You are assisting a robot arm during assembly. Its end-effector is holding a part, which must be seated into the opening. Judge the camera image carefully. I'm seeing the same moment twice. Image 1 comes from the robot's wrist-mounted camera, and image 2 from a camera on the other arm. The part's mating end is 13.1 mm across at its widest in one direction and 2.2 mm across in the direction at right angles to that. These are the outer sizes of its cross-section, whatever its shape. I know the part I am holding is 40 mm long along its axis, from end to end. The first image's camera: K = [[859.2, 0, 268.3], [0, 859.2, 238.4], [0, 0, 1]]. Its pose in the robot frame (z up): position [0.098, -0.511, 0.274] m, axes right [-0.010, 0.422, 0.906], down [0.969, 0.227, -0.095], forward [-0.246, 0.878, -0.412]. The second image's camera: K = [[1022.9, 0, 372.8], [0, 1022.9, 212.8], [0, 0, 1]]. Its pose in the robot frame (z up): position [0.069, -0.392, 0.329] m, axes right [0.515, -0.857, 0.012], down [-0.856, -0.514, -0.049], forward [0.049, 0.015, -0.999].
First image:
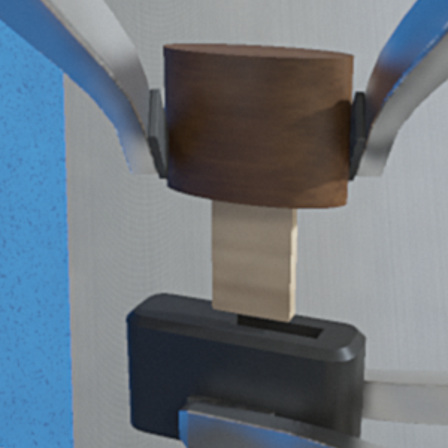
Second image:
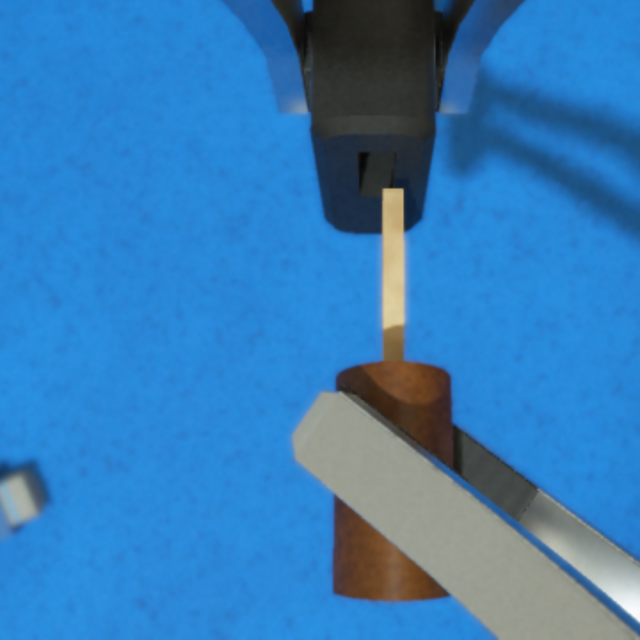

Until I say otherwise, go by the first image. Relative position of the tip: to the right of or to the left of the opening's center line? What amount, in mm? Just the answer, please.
3.7 mm left
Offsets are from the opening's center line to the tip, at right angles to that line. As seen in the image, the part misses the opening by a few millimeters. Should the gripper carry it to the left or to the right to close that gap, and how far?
To the right, 3.7 mm
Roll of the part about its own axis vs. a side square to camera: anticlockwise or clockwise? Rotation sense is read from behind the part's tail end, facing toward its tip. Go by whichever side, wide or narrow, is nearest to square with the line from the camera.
Clockwise
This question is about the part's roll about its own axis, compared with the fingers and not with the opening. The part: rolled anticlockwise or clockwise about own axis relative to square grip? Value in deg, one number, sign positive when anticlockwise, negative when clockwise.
-21
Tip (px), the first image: (252, 312)
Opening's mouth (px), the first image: (275, 325)
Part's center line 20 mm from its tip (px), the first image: (254, 189)
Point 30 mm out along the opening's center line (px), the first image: (279, 139)
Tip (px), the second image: (392, 205)
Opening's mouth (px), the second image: (376, 175)
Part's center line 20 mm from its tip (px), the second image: (392, 385)
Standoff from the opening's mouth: 2.4 mm
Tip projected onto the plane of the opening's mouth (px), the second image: (392, 185)
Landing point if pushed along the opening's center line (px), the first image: (252, 326)
